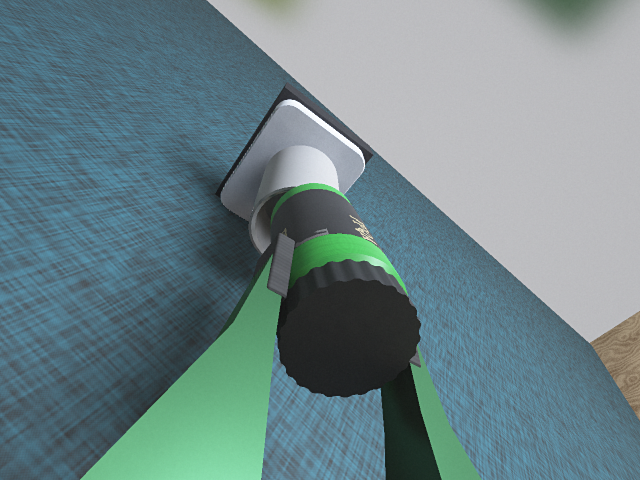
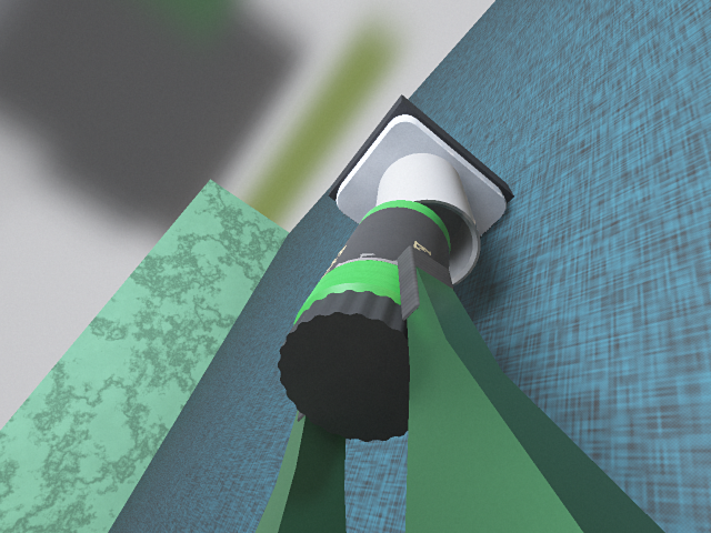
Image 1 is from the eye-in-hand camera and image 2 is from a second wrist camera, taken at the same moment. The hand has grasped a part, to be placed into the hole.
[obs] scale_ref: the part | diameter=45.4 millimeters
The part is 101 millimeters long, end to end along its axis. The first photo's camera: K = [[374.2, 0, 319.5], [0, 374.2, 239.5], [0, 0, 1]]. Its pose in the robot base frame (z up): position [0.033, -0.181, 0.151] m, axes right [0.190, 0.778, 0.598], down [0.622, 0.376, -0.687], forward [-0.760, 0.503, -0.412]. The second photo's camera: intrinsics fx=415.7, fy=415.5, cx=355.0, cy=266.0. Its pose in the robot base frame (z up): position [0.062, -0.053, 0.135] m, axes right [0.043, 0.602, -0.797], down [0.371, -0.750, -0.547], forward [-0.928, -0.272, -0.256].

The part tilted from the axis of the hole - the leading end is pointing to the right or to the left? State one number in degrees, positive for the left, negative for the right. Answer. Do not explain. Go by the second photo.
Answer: -7
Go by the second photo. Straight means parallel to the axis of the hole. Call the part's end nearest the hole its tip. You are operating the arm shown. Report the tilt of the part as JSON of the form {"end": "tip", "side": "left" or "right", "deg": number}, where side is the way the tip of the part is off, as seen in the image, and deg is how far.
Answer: {"end": "tip", "side": "right", "deg": 7}
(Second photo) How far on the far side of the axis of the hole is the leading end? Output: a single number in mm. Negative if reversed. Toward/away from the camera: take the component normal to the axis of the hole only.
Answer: -11.1
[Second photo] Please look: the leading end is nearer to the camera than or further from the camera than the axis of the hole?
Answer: nearer
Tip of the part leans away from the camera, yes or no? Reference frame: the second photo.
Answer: Yes
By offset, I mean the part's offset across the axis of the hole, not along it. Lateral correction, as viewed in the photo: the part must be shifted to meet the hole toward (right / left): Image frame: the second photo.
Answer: Right
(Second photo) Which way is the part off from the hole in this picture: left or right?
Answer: left
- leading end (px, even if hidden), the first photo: x=312, y=223
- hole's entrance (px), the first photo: x=296, y=230
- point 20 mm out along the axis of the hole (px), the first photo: x=294, y=249
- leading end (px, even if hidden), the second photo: x=402, y=244
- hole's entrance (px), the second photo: x=424, y=249
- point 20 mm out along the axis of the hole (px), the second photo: x=426, y=270
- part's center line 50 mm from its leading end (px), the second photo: x=384, y=293
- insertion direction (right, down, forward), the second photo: [0.09, -0.53, 0.84]
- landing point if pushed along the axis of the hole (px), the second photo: x=402, y=232
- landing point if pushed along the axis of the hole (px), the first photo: x=312, y=212
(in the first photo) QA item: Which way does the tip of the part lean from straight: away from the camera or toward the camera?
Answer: The tip leans 9° away from the camera.
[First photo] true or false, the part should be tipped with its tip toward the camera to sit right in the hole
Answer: true
